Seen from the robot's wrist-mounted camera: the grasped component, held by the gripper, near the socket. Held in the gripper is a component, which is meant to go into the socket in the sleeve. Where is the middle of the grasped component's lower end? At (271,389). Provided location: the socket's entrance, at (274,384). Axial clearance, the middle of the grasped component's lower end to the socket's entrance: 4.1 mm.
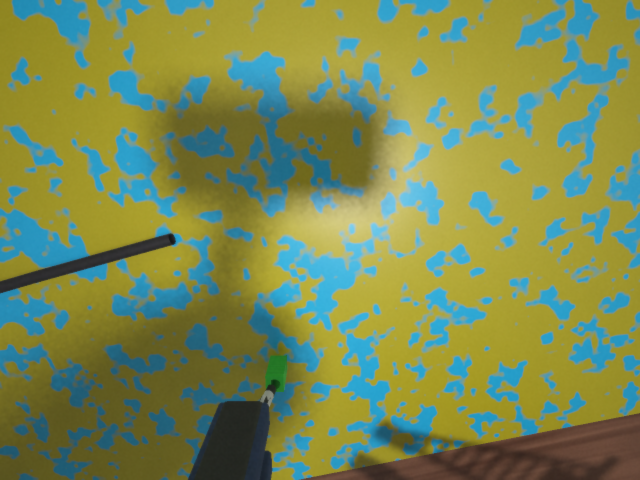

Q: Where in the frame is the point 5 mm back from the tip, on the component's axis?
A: (267,397)
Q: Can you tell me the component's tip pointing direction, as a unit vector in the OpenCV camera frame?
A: [0.13, -0.12, 0.99]
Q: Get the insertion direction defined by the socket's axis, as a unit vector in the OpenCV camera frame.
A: [-0.01, -0.23, 0.97]
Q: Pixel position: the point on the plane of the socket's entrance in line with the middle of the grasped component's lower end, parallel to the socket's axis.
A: (273,381)
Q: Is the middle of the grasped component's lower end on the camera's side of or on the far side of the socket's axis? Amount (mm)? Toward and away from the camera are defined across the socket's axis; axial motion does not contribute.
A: 1.2 mm to the camera's side
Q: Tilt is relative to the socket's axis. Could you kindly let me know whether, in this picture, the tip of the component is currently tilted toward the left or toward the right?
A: The tip is tilted toward the right.
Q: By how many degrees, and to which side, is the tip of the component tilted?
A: 8.9° to the right
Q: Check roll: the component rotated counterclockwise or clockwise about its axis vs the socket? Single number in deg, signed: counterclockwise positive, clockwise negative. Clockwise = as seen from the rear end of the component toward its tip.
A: -0.5
